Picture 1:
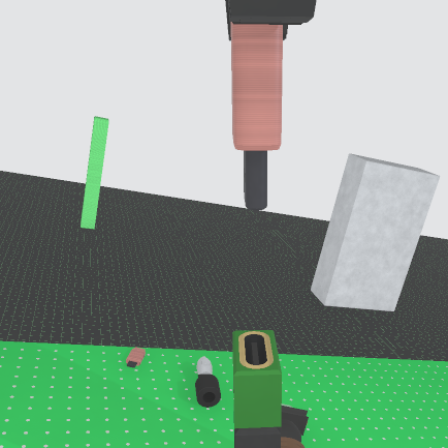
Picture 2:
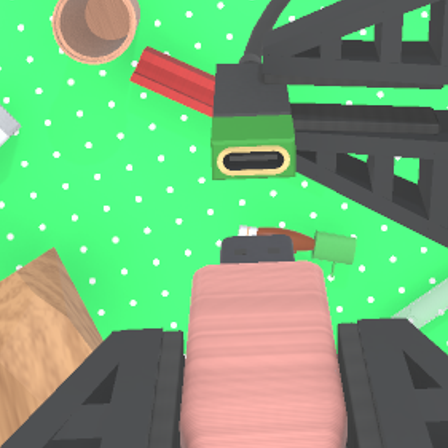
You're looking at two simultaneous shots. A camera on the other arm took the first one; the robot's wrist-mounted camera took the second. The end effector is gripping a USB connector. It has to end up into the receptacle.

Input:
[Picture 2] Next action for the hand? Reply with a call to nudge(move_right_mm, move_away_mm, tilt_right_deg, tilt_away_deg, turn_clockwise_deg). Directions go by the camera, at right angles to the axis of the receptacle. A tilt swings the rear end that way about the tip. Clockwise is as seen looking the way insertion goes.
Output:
nudge(0.0, 0.0, 0, 0, 0)
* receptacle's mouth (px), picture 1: (255, 348)
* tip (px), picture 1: (255, 202)
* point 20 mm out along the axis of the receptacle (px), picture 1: (255, 200)
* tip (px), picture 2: (256, 243)
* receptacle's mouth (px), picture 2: (253, 160)
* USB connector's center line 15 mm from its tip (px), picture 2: (260, 335)
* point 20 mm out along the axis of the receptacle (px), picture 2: (256, 245)
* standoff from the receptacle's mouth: 19.7 mm
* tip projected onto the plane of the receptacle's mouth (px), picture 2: (253, 160)
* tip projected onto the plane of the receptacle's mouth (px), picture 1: (255, 348)
